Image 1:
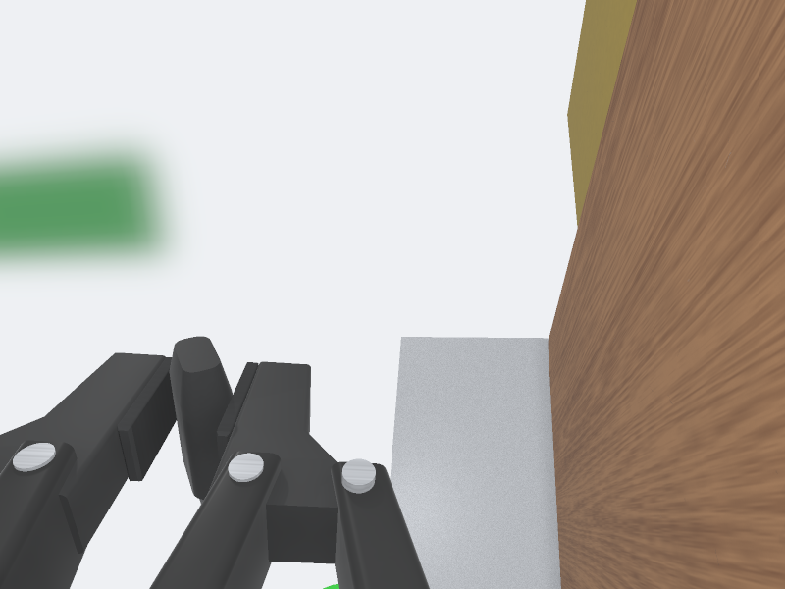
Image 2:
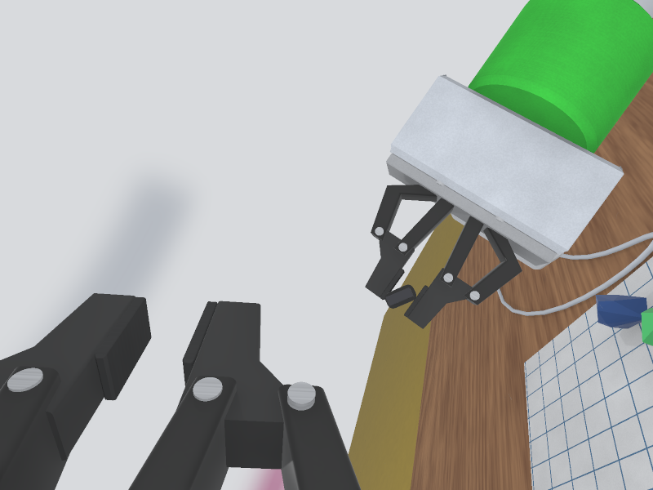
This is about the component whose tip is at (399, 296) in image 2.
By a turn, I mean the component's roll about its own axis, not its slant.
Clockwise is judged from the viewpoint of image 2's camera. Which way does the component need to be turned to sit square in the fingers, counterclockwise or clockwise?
counterclockwise
